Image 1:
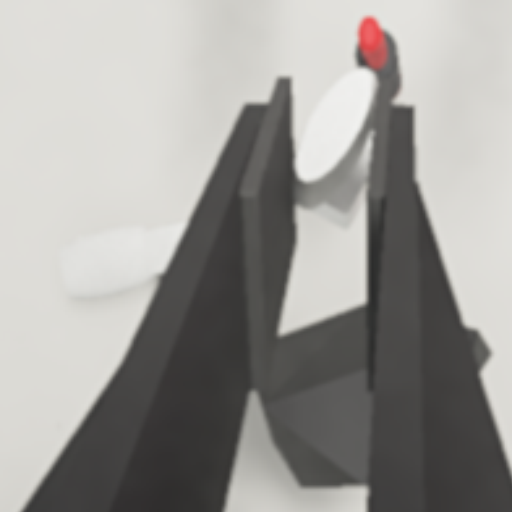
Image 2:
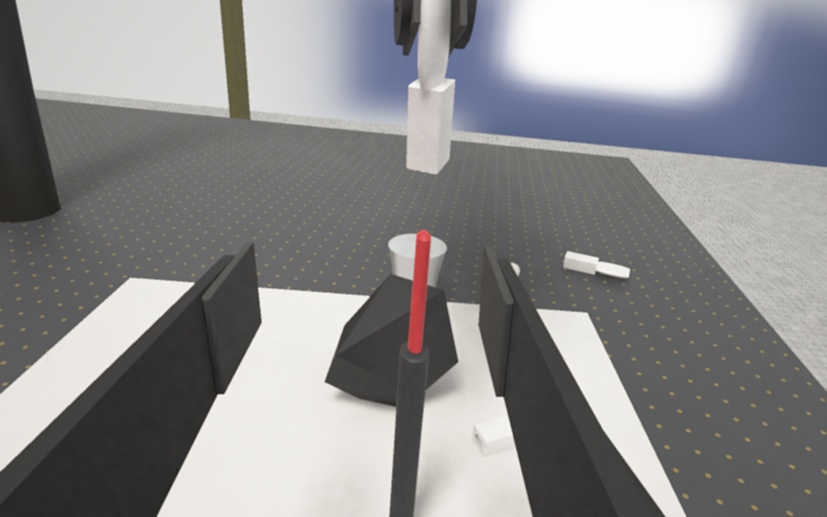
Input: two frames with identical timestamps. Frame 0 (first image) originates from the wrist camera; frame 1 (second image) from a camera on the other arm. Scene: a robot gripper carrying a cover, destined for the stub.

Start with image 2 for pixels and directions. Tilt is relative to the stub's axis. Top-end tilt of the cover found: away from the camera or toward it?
The top end is tilted 9° toward the camera.
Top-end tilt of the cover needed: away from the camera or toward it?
The top end needs tilting 9° away from the camera.
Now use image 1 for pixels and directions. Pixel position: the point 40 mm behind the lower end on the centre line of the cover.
x=335, y=135
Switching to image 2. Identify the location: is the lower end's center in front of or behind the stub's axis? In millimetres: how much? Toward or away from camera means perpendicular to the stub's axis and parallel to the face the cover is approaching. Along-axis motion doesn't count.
Behind, 23.8 mm
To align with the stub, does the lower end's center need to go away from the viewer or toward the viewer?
Toward
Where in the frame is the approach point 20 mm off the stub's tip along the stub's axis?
x=429, y=159
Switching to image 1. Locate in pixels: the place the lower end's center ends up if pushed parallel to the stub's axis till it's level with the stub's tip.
x=343, y=179
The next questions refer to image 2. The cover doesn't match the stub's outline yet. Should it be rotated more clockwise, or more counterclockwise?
It should be rotated more counterclockwise.
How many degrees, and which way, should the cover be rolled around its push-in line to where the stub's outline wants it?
28° counterclockwise.
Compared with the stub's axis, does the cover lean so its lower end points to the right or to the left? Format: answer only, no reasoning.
Right
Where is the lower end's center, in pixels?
x=428, y=164
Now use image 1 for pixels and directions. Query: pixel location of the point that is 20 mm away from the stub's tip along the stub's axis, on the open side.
x=363, y=17
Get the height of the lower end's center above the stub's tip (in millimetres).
12.0 mm
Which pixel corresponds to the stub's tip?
x=369, y=32
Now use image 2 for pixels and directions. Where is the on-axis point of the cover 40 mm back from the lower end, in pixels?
x=435, y=18
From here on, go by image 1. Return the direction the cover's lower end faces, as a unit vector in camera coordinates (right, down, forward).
[-0.07, 0.20, 0.98]
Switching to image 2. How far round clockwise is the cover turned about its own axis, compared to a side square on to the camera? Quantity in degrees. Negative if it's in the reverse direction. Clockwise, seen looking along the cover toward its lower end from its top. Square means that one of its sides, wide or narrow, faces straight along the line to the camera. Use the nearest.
19
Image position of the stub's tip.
x=424, y=233
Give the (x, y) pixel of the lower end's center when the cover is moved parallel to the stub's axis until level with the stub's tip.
x=425, y=202
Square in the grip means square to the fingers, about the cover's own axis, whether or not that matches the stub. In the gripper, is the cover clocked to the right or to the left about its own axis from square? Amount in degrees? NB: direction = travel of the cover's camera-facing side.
Left, 28 degrees
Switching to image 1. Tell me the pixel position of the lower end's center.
x=338, y=181
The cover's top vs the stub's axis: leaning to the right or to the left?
Right
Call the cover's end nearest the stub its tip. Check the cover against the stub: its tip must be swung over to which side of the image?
Right
